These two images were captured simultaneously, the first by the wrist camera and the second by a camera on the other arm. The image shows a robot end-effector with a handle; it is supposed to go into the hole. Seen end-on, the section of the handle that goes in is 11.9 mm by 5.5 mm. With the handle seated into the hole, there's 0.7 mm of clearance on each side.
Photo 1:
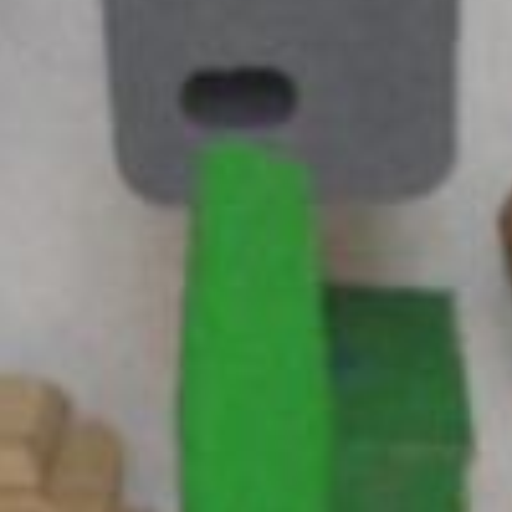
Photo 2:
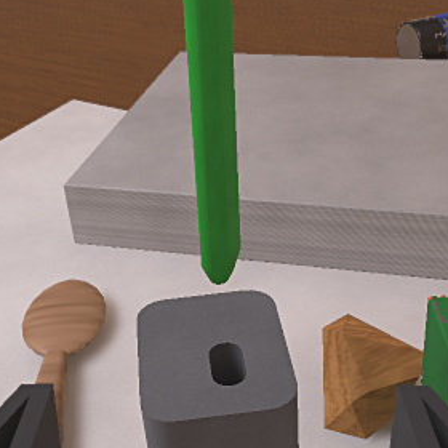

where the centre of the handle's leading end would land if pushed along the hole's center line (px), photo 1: (262, 102)
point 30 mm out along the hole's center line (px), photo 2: (216, 236)
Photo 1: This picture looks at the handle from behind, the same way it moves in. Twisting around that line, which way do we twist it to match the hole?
Counterclockwise.
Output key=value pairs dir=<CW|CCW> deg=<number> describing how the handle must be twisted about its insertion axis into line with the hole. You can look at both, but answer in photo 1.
dir=CCW deg=23.3
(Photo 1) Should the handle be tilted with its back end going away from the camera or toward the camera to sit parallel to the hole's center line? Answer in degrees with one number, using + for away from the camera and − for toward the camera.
-0.8
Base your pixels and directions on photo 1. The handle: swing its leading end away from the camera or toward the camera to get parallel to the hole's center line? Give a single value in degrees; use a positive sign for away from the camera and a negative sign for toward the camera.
0.8
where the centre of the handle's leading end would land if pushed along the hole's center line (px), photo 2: (228, 354)
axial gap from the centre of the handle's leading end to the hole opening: 20 mm
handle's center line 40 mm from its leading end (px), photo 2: (211, 67)
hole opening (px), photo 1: (238, 98)
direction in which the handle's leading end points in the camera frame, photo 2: [0.05, 0.86, 0.51]
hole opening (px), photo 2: (227, 363)
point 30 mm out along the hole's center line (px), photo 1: (217, 192)
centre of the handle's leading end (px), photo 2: (222, 274)
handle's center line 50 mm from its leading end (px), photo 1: (253, 401)
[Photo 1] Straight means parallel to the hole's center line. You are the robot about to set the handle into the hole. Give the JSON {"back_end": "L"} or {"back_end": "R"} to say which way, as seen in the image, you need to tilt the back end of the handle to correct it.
{"back_end": "L"}
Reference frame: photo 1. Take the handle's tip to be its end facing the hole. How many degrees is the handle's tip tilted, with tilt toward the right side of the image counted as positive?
-3.7°
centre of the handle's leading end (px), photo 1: (251, 161)
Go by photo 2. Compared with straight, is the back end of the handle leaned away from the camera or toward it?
Away from the camera
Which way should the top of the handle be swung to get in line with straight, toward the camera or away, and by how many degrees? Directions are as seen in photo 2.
Toward the camera, 3.5°
